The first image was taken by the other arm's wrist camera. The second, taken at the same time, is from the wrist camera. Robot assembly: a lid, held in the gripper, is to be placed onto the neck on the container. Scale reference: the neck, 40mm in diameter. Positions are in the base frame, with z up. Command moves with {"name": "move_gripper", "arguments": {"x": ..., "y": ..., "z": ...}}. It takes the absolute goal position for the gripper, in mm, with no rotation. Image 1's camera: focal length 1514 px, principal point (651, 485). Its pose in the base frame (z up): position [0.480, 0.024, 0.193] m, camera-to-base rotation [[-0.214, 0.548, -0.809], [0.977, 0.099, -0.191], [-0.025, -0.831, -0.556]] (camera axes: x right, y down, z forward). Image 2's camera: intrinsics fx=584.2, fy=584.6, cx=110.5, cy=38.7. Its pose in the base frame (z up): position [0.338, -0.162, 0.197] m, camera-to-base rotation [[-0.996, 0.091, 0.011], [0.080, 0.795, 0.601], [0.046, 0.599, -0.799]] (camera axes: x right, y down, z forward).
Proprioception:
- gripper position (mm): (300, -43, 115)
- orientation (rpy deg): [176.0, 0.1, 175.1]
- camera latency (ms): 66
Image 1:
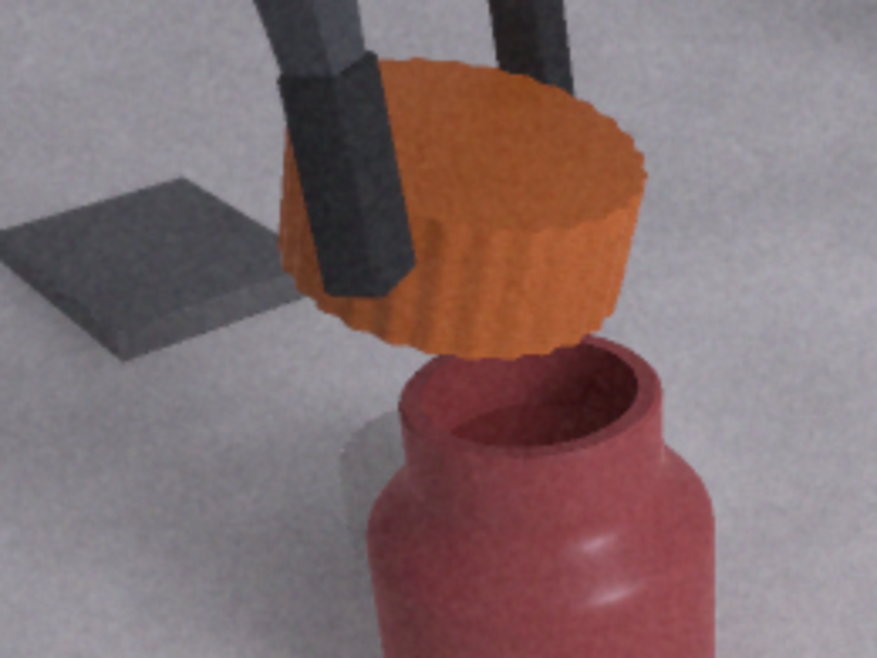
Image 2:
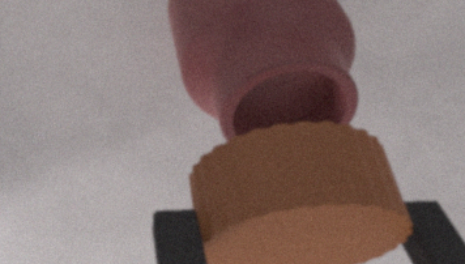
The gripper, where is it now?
(300, -43, 115)
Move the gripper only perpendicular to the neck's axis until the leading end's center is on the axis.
{"name": "move_gripper", "arguments": {"x": 291, "y": -36, "z": 115}}
